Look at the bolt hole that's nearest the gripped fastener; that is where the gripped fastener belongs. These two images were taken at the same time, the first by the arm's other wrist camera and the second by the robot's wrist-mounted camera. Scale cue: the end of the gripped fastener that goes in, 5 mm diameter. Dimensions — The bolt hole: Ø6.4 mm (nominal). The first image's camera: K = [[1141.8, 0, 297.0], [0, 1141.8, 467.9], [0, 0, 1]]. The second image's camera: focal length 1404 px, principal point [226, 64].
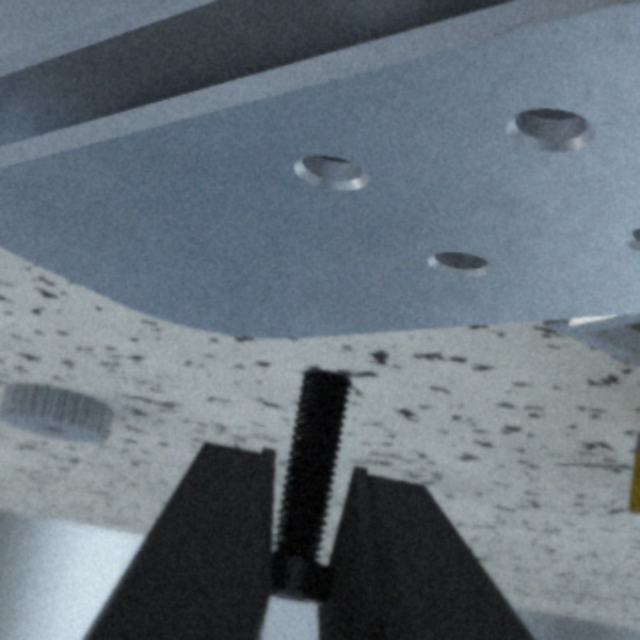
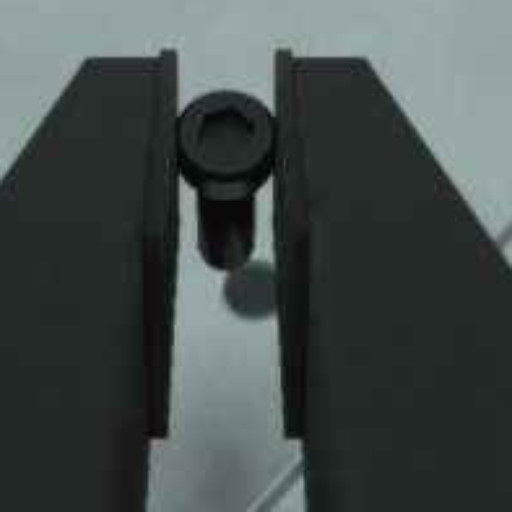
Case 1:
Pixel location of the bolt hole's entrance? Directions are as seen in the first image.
[331, 173]

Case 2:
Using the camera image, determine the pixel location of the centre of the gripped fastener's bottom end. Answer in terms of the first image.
[327, 376]

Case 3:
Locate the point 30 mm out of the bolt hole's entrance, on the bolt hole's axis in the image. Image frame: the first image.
[280, 452]

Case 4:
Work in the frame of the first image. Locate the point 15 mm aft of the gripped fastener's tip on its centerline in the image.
[300, 528]

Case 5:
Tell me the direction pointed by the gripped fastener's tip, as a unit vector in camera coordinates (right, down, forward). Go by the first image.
[0.18, -0.97, 0.17]

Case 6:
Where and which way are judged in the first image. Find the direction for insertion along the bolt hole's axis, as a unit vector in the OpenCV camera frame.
[0.18, -0.97, 0.17]

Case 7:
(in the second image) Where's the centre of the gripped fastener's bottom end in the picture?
[226, 246]

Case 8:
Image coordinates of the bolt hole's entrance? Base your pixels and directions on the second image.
[253, 285]

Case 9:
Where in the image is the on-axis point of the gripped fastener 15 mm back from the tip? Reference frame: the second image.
[226, 171]

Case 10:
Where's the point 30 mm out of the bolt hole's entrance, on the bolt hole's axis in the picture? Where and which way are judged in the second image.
[259, 155]

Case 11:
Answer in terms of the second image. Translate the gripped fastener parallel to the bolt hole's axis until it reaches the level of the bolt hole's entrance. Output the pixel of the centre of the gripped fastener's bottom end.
[226, 334]

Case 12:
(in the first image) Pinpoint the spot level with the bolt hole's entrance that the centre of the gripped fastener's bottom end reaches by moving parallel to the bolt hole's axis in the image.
[366, 158]

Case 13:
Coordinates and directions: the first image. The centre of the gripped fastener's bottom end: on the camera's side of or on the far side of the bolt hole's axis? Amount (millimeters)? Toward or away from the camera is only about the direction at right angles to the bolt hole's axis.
Camera's side, 4.9 mm

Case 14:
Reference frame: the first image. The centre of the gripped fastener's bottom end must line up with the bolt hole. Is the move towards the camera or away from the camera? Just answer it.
Away

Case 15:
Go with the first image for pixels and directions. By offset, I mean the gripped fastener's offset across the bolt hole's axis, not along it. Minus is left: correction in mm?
-3.3 mm

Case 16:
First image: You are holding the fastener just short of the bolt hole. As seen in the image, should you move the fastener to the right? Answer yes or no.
No

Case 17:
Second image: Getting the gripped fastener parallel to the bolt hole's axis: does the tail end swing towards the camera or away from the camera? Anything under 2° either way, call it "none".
none

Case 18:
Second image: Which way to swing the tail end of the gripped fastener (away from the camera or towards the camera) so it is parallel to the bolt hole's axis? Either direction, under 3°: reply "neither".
neither
